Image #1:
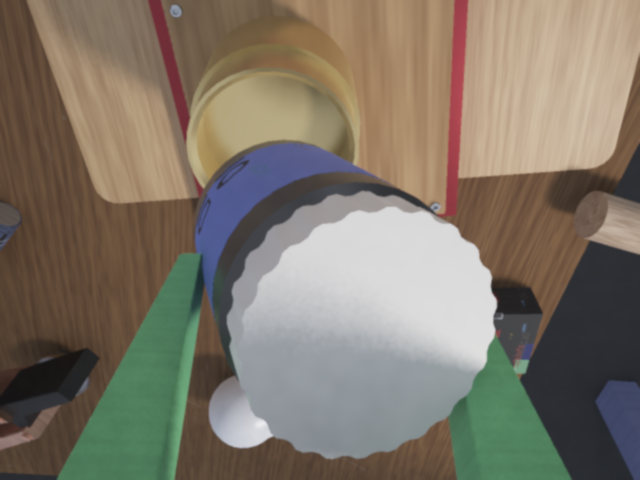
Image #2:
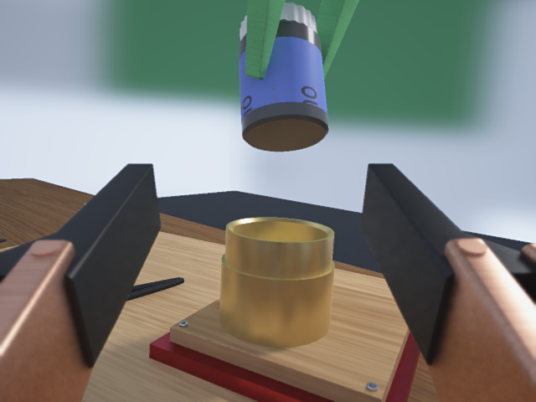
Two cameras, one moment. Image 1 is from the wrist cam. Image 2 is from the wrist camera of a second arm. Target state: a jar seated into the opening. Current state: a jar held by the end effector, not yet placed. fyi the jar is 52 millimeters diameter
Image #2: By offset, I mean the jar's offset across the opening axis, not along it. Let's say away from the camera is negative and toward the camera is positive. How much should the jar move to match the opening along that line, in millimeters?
+6 mm
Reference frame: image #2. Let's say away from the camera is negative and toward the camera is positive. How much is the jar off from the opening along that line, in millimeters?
-6 mm
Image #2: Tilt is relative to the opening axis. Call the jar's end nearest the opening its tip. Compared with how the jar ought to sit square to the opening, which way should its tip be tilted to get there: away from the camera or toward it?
Away from the camera
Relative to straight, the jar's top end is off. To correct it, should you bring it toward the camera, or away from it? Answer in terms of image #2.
toward
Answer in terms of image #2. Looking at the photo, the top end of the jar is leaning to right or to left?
left
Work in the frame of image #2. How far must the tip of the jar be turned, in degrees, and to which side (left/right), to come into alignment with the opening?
6.8 degrees, left
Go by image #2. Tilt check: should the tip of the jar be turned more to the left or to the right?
left
